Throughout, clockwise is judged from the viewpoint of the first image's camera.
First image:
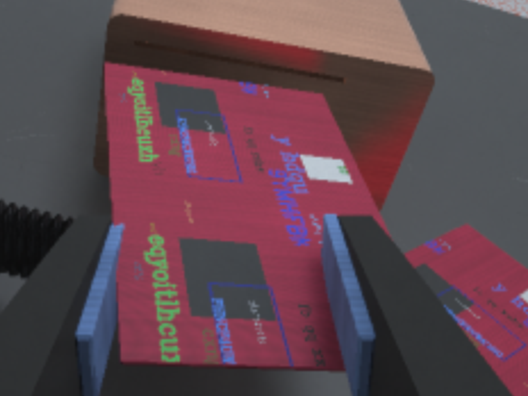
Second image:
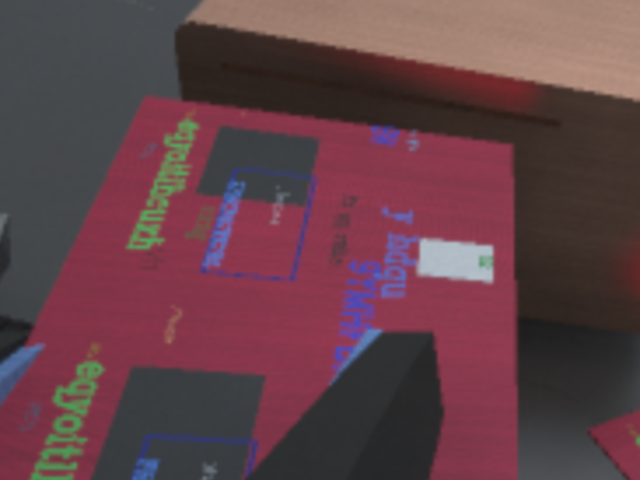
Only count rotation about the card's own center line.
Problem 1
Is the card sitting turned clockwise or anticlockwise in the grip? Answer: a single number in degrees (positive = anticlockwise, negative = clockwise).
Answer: -14
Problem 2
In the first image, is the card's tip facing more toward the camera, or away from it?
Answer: away
